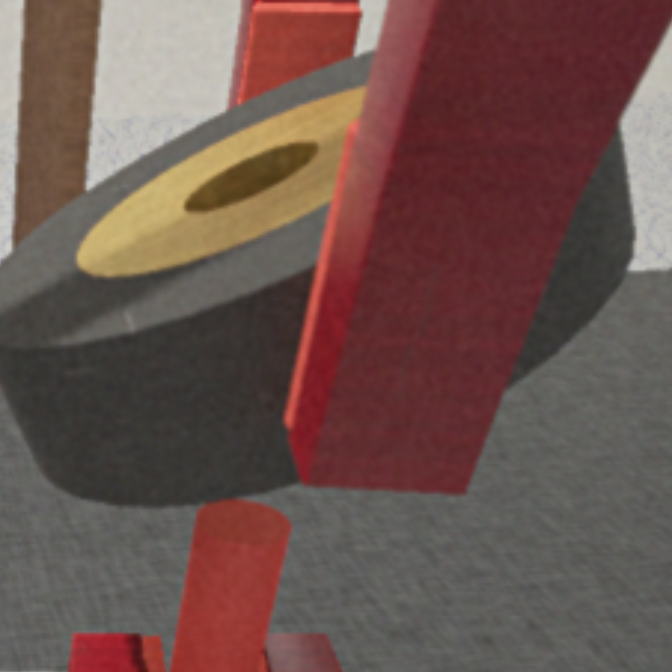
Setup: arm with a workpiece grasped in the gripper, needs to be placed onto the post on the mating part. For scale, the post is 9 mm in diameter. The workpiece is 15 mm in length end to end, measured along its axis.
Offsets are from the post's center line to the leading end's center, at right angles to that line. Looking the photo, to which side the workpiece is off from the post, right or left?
Right

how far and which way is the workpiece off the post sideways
1.9 mm right

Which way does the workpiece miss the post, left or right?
right

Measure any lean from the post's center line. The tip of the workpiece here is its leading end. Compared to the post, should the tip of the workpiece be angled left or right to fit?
Left.

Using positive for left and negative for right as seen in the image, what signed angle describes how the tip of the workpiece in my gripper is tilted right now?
-27°

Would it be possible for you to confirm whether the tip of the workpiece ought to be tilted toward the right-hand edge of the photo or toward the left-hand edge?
It ought to be tilted toward the left-hand edge.

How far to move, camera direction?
3.5 mm toward the camera.

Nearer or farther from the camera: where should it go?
nearer

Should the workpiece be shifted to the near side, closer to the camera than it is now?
Yes
